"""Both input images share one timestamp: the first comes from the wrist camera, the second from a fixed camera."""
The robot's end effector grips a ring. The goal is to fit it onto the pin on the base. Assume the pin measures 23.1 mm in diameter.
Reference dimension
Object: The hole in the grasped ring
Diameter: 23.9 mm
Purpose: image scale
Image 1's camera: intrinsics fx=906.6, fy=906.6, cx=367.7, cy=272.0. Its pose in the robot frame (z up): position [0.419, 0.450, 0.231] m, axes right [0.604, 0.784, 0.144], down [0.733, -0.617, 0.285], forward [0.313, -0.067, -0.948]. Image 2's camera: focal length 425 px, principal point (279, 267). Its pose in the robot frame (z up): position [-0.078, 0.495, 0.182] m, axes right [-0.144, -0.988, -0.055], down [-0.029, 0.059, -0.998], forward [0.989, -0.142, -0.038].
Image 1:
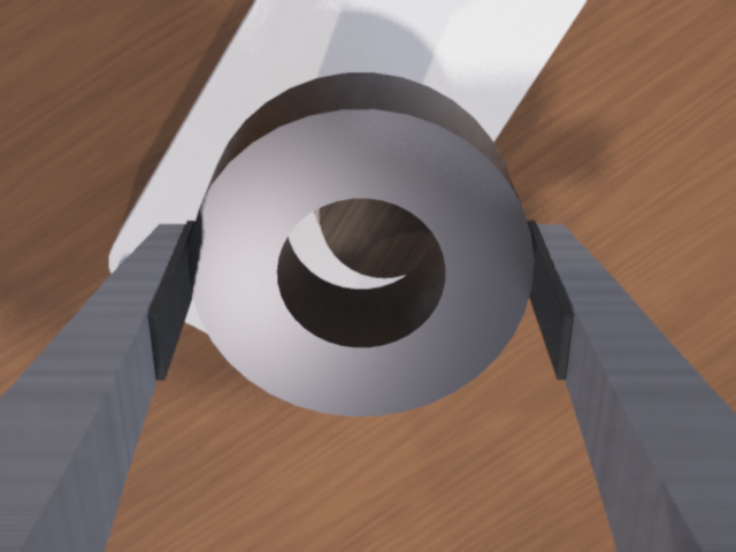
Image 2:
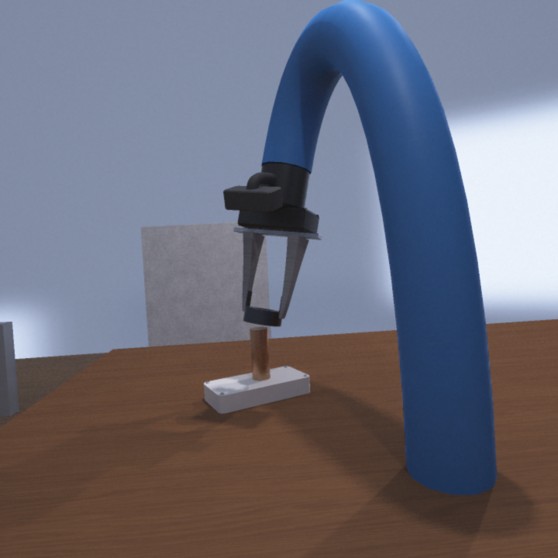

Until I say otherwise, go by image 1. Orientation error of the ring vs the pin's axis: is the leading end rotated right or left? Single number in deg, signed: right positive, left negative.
8
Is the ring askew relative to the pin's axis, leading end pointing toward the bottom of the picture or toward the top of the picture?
Up
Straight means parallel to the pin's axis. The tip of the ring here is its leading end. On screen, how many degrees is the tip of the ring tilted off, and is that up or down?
11°, up
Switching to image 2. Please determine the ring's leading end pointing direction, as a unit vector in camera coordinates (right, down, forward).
[-0.15, 0.99, -0.06]
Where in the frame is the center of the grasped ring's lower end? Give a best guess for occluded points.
(261, 323)
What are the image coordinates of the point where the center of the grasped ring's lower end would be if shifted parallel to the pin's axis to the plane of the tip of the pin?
(262, 328)
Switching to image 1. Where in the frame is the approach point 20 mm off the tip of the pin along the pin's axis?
(410, 243)
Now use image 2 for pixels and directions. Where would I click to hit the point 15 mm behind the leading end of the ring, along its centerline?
(263, 311)
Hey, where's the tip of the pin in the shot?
(258, 328)
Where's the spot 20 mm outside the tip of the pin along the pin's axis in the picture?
(257, 312)
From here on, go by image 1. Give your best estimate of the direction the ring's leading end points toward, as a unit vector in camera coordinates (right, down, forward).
[-0.01, -0.46, 0.89]
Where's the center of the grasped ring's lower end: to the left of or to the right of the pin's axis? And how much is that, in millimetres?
Left, 5 mm
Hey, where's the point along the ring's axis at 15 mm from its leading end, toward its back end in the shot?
(361, 265)
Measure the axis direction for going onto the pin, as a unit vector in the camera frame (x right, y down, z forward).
[-0.14, -0.29, 0.95]
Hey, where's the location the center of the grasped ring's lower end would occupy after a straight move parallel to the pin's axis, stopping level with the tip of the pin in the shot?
(355, 213)
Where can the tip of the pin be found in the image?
(387, 212)
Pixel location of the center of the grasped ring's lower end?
(361, 222)
